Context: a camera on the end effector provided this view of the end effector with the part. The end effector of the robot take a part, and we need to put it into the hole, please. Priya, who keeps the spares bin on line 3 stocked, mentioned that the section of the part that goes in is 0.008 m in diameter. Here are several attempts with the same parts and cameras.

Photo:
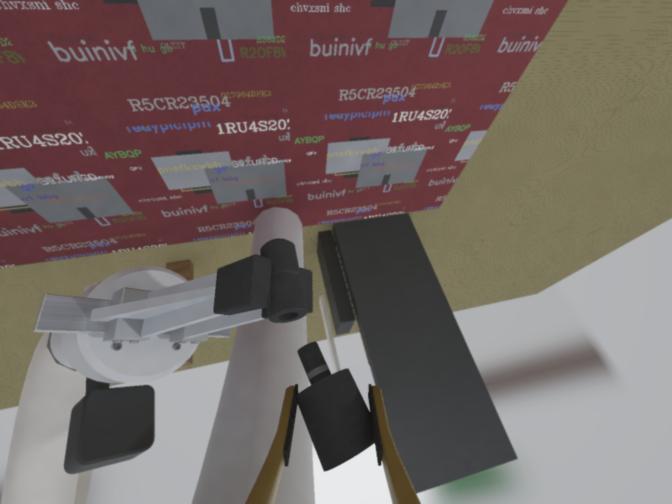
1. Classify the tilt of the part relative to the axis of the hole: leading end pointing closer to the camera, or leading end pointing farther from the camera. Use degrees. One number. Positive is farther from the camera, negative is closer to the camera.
1
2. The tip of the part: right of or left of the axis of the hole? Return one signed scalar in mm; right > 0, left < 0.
4.9
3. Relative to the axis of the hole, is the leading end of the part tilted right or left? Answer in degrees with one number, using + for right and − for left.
-13
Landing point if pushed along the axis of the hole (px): [301, 314]
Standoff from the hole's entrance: 12.8 mm

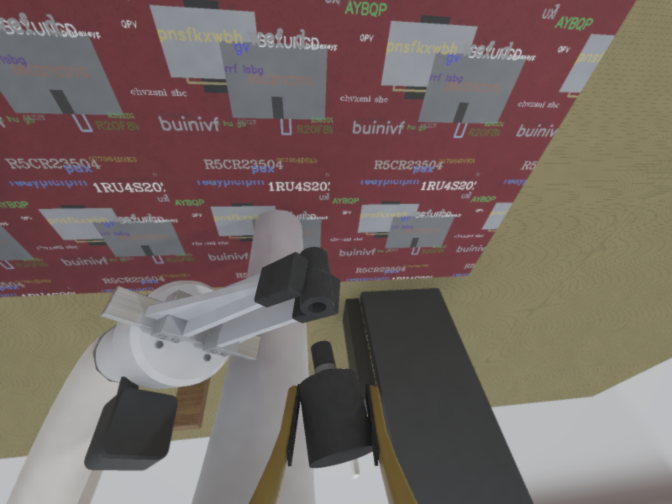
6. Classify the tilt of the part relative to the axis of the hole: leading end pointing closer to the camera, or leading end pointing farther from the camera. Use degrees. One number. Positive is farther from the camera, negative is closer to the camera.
0
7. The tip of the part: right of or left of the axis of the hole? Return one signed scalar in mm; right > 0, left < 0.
0.2
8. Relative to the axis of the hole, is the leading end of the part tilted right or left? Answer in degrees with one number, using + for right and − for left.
-7
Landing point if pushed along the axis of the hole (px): [317, 301]
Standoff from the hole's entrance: 20.5 mm

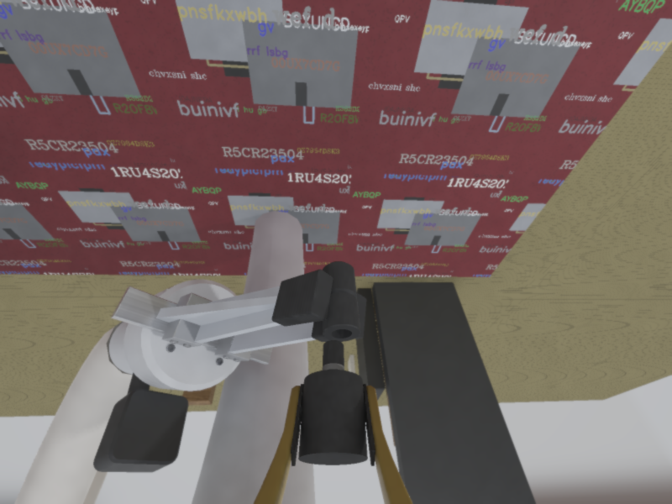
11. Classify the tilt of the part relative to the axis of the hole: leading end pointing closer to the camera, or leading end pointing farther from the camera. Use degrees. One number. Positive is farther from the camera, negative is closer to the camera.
3
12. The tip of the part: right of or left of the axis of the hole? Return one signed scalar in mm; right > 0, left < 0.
-3.4
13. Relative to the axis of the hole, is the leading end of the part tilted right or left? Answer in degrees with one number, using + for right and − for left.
2
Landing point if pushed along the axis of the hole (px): [333, 333]
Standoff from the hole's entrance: 4.6 mm

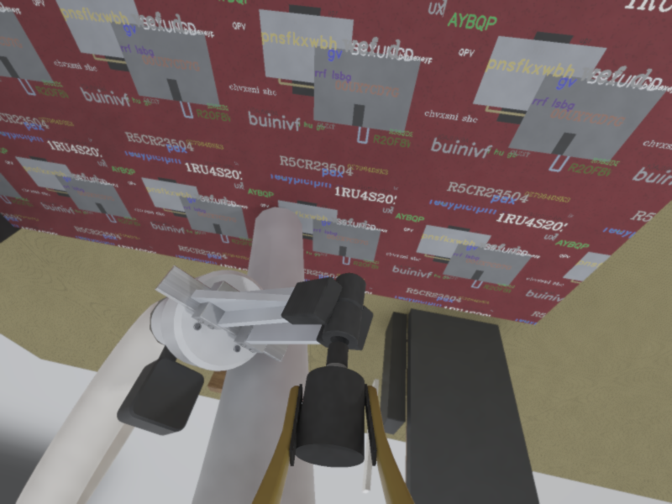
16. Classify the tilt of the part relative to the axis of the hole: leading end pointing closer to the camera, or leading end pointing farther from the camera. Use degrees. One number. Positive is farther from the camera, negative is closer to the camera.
7
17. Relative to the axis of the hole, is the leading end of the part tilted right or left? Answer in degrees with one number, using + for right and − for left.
-5
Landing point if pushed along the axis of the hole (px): [340, 334]
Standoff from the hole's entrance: 5.6 mm

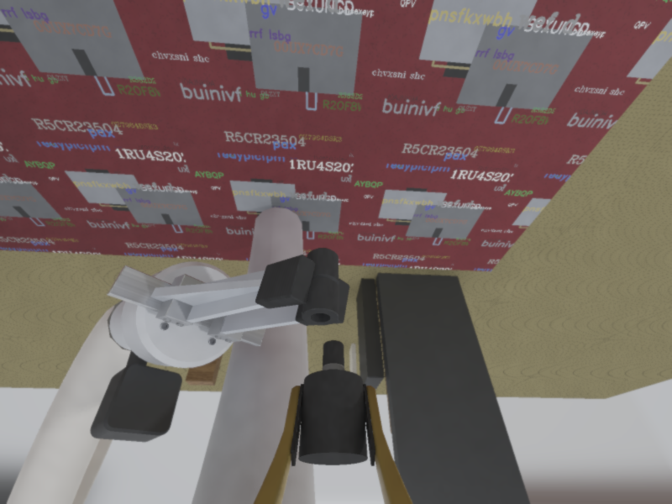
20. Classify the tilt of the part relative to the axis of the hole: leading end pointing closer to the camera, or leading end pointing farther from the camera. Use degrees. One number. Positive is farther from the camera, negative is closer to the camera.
5
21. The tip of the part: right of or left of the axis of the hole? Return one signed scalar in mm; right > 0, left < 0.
5.4
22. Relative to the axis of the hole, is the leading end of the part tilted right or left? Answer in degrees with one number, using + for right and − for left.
0
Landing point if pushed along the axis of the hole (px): [333, 317]
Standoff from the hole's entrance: 11.4 mm

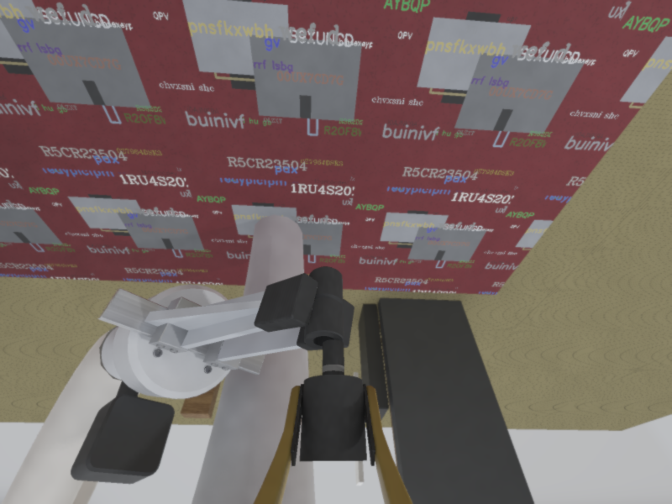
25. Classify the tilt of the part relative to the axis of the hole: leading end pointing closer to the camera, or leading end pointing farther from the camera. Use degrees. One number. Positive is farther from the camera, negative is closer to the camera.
-8
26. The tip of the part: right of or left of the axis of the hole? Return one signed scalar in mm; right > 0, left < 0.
3.5
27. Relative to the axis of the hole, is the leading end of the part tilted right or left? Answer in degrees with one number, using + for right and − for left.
0
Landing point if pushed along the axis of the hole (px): [333, 341]
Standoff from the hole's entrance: 0.7 mm

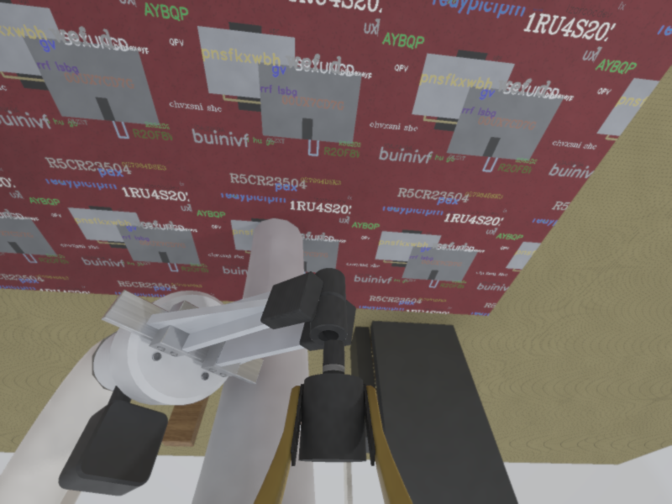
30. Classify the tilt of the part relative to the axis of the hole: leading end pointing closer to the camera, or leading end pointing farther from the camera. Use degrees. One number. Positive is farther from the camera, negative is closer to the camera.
-11
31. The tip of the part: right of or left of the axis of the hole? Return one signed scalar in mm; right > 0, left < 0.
2.2
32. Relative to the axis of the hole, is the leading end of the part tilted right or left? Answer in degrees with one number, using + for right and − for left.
1
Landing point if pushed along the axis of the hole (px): [333, 332]
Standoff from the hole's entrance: 4.7 mm

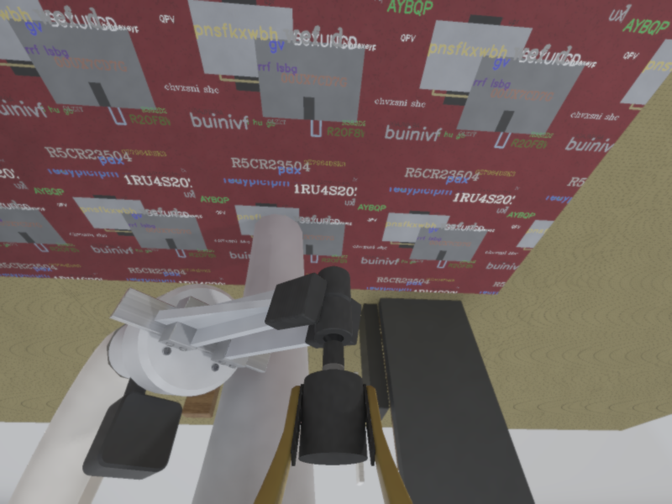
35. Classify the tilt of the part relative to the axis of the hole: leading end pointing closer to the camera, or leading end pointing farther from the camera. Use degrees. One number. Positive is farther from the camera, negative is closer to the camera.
0
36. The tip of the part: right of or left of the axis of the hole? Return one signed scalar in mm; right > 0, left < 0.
0.0
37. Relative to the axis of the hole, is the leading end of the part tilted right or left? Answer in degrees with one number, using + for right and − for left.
0
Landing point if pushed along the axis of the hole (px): [333, 338]
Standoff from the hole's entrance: 2.6 mm
